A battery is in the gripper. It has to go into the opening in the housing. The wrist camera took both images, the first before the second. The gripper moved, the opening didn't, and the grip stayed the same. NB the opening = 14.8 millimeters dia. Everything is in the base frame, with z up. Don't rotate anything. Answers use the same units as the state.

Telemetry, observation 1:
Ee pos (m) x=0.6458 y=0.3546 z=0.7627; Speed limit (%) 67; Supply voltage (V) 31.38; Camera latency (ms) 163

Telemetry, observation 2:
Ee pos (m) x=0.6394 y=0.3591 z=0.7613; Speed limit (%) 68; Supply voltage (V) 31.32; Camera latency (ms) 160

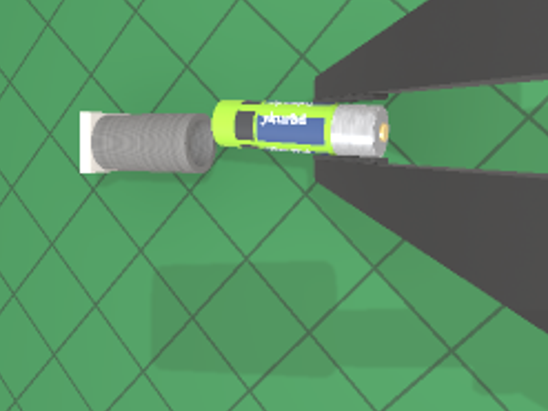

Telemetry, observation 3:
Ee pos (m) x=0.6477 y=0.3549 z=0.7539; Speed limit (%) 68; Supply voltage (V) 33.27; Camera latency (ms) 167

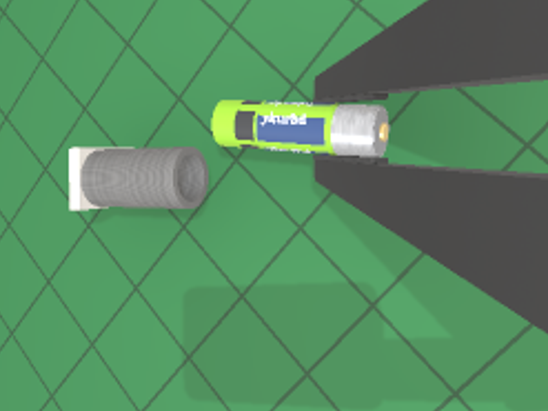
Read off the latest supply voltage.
33.27 V

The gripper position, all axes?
x=0.6477 y=0.3549 z=0.7539
